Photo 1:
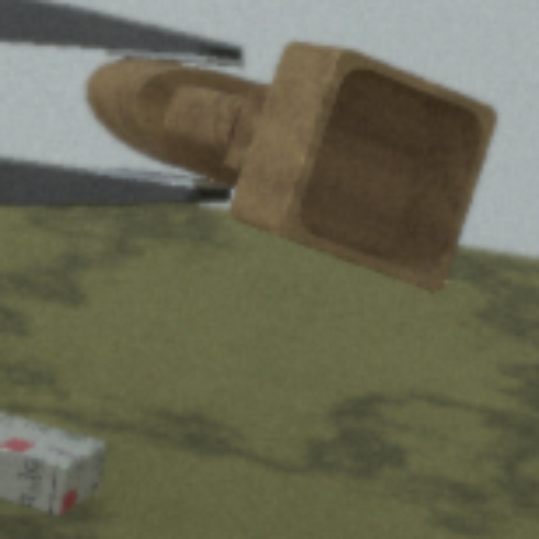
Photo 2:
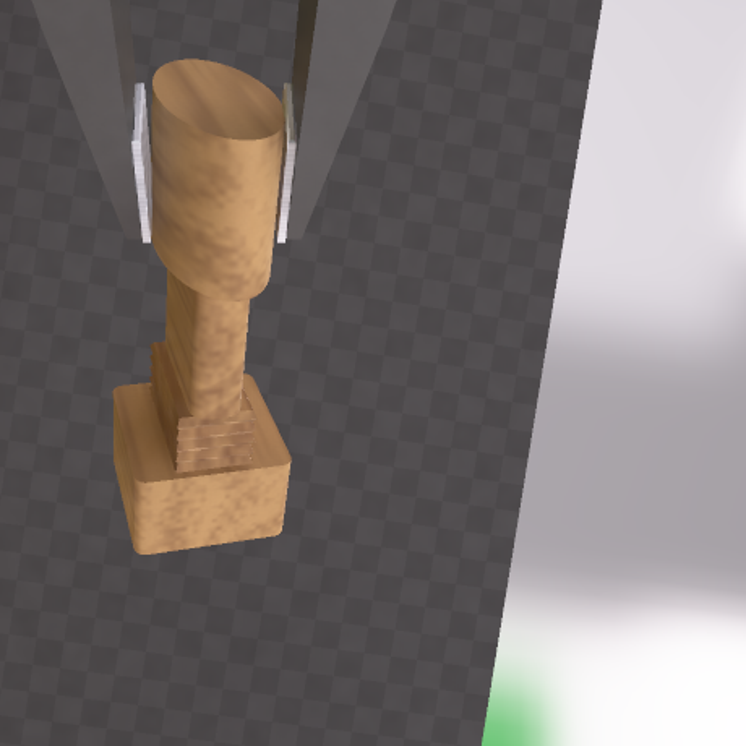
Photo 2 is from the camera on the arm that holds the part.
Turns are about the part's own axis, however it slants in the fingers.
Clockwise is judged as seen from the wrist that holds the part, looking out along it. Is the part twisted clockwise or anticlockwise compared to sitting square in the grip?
Anticlockwise
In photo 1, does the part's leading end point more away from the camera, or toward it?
Toward
